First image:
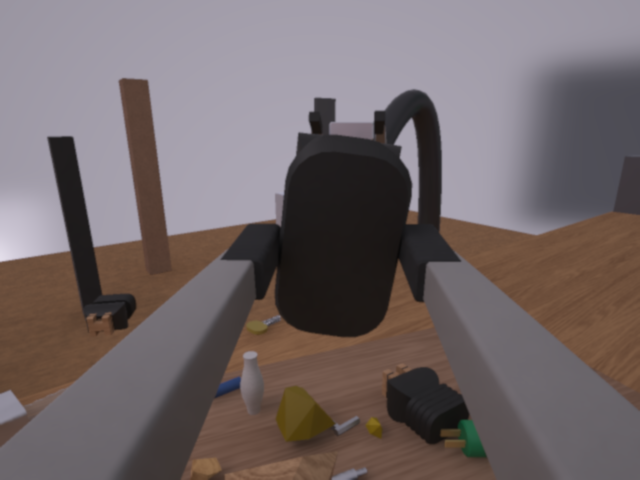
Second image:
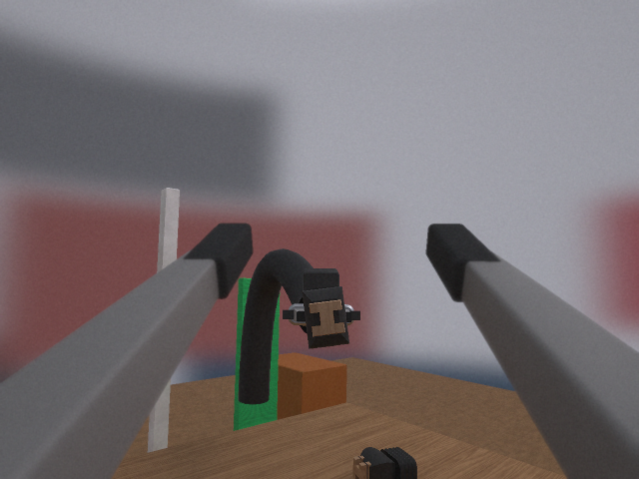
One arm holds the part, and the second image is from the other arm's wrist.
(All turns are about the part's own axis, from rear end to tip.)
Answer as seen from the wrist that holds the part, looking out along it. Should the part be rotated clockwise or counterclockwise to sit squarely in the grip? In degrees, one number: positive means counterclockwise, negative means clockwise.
+7.9
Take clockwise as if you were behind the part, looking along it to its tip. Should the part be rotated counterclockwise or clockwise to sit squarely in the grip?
Counterclockwise
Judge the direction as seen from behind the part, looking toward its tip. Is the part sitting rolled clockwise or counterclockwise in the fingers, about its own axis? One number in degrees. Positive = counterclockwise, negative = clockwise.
-7.9
